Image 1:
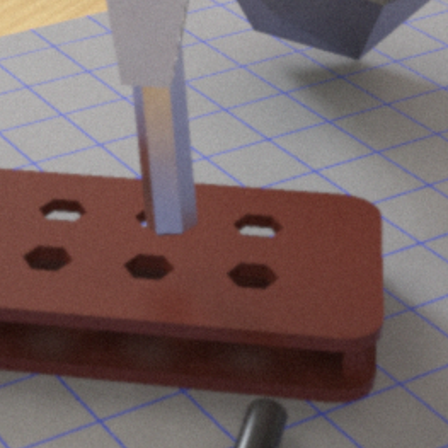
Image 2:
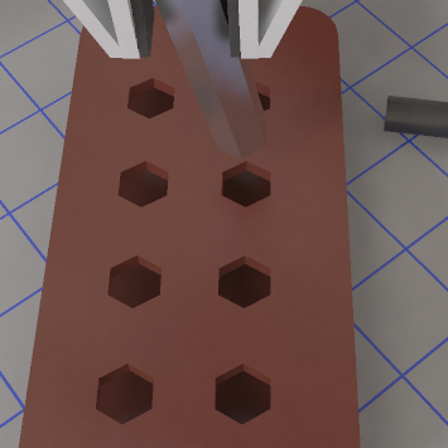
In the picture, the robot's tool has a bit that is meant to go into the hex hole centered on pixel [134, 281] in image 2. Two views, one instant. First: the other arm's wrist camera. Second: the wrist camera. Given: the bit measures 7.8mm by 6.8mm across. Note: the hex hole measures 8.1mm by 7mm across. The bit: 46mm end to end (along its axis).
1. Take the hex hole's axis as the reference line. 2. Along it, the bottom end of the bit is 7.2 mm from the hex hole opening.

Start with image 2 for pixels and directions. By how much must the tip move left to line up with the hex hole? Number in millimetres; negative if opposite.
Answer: +17
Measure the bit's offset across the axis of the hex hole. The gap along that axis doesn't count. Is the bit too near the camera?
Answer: No
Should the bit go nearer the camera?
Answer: Yes
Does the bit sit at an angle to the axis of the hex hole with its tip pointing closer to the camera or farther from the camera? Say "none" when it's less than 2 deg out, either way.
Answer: Farther
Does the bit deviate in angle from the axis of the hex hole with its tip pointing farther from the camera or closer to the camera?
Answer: Farther
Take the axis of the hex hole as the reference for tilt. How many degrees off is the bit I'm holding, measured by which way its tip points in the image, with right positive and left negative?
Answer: 9.6°
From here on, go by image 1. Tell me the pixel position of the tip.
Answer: (172, 227)
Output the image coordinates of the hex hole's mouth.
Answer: (62, 210)
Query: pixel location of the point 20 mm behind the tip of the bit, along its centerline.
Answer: (160, 101)
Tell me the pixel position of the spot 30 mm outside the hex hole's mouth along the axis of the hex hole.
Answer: (62, 41)
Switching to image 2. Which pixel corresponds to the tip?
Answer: (242, 135)
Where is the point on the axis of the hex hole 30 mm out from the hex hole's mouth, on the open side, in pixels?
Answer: (100, 152)
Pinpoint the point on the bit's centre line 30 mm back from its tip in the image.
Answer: (196, 7)
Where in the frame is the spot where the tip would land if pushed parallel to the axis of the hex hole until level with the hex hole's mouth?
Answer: (244, 165)
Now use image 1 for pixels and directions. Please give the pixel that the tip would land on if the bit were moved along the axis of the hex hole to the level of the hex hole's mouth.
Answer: (170, 267)
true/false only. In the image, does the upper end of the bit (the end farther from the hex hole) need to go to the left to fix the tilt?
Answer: false
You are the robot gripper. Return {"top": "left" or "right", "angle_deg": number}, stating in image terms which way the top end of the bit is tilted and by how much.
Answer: {"top": "left", "angle_deg": 7.0}
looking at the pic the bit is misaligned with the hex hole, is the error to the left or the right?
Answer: to the right
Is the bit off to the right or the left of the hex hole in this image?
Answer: The right
